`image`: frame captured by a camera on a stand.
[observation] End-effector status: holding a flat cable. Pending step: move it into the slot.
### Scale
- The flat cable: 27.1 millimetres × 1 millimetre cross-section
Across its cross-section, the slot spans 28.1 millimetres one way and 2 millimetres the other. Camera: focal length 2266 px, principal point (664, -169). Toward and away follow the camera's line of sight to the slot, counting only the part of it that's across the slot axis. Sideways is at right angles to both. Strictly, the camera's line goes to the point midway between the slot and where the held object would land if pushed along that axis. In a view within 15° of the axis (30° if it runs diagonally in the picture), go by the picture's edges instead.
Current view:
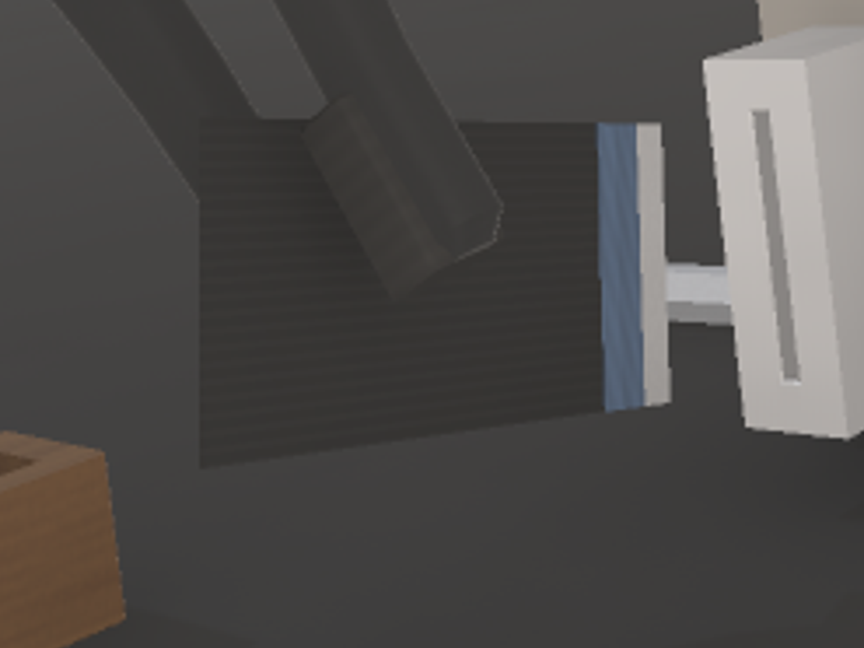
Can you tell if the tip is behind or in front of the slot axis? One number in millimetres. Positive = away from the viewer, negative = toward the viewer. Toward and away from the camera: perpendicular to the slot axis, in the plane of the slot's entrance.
2.8

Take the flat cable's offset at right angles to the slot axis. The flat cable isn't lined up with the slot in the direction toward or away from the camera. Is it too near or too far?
Too far

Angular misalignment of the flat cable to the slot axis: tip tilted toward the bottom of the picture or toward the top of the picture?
Down

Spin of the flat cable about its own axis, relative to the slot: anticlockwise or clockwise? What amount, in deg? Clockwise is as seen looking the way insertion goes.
Anticlockwise, 3.3°

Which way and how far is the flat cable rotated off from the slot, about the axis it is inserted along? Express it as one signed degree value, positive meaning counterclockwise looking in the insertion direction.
+3.3°

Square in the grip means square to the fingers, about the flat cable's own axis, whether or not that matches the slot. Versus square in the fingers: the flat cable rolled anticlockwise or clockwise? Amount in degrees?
Clockwise, 25.4°
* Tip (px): (661, 262)
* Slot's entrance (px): (774, 246)
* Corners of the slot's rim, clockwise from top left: (750, 111), (766, 112), (798, 381), (781, 380)
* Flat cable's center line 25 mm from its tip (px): (493, 272)
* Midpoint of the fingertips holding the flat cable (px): (402, 307)
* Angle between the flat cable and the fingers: 77.2°
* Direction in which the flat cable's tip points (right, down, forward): [0.61, 0.11, 0.79]
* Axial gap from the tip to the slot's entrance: 14.1 mm
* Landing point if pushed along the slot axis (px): (743, 228)
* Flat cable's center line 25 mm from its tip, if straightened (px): (493, 331)
